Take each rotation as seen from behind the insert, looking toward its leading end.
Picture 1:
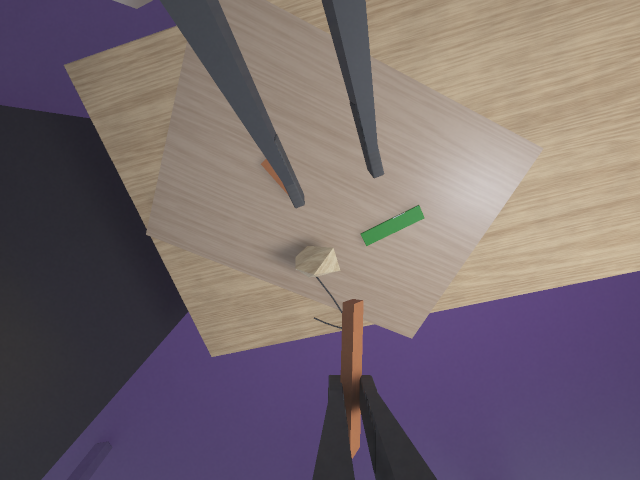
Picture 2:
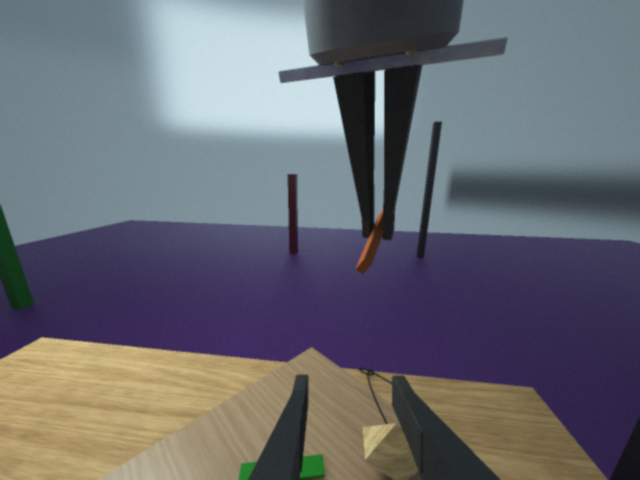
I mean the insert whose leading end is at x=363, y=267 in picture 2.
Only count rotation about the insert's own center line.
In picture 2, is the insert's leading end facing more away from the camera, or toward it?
toward
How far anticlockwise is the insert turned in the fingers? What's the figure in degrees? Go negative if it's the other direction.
+32
